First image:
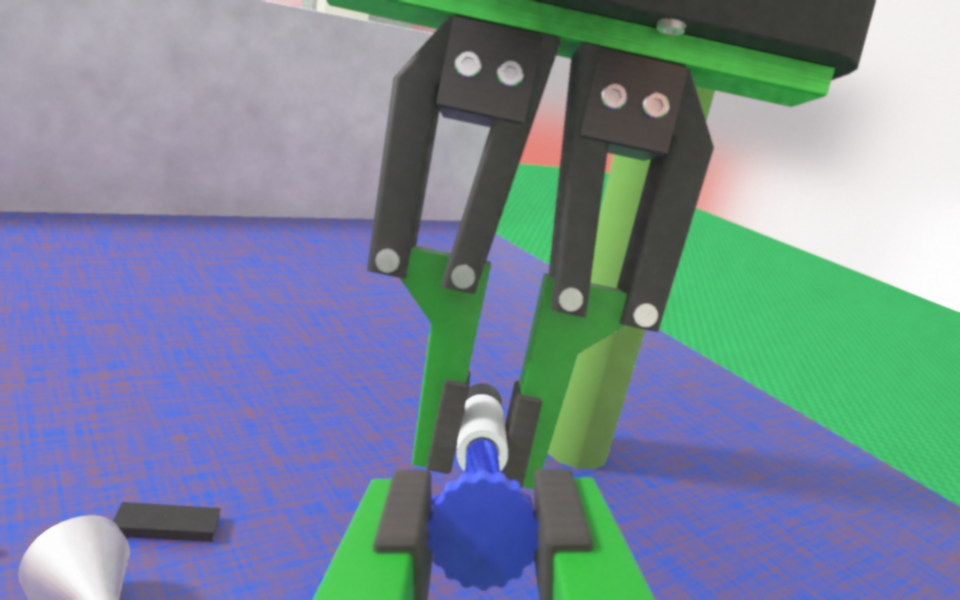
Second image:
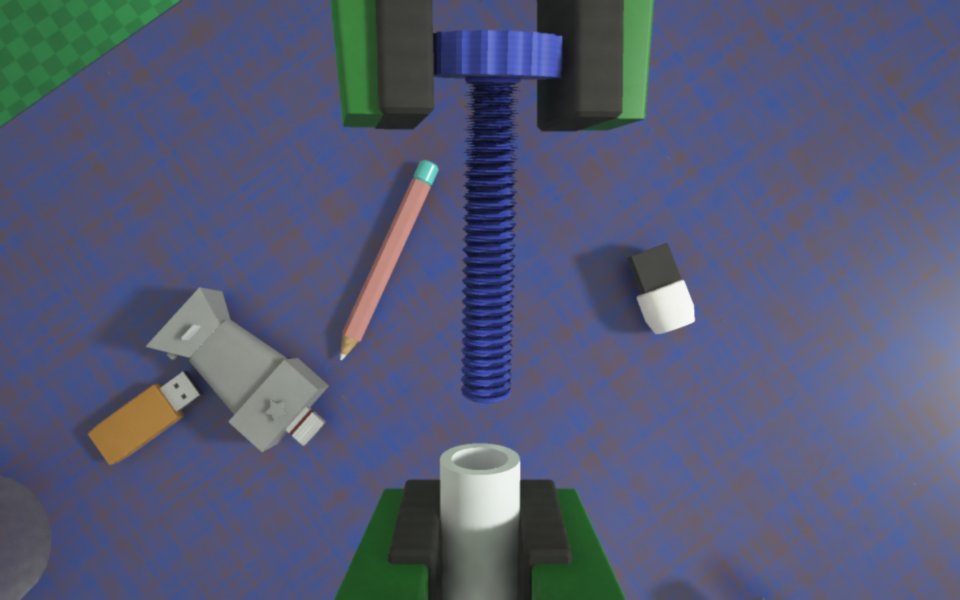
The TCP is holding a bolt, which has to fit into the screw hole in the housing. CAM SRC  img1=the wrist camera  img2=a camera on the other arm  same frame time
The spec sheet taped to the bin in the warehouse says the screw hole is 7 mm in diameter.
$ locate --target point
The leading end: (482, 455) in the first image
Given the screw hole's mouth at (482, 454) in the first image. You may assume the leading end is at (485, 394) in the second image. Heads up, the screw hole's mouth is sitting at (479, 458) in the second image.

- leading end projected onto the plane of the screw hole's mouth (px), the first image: (482, 438)
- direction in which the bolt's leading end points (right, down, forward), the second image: [-0.02, 0.96, 0.26]
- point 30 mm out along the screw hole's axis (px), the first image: (482, 520)

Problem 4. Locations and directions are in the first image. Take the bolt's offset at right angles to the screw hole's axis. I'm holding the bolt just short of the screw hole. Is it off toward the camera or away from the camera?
It's off toward the camera.

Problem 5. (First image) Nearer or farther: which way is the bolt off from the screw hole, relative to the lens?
Nearer
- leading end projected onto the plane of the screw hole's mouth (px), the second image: (485, 468)
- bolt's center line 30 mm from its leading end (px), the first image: (482, 510)

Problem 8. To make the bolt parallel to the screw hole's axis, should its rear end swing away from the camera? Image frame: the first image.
yes

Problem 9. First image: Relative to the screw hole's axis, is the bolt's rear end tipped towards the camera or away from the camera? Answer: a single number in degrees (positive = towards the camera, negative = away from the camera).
5
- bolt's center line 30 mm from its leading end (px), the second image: (491, 131)
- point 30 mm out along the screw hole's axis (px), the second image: (479, 214)

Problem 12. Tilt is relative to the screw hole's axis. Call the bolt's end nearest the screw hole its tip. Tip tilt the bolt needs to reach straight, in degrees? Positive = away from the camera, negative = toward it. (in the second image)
-5°

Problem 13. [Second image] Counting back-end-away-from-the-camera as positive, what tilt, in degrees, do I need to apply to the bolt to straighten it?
5 degrees
